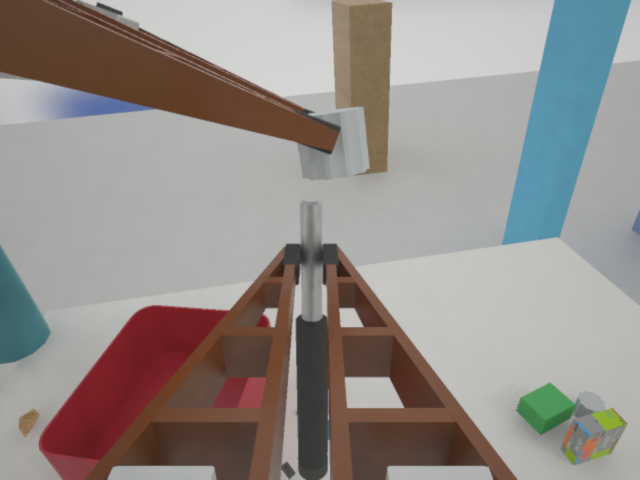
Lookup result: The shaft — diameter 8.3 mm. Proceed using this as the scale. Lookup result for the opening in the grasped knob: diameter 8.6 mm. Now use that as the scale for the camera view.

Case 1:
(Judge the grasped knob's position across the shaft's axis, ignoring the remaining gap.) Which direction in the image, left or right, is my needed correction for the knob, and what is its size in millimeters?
Left, 8.9 mm

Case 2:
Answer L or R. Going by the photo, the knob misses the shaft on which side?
R

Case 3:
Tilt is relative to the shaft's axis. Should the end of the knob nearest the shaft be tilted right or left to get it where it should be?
left

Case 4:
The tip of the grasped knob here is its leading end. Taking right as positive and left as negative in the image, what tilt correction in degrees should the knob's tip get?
-8°

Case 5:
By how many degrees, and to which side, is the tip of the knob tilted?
8° to the right
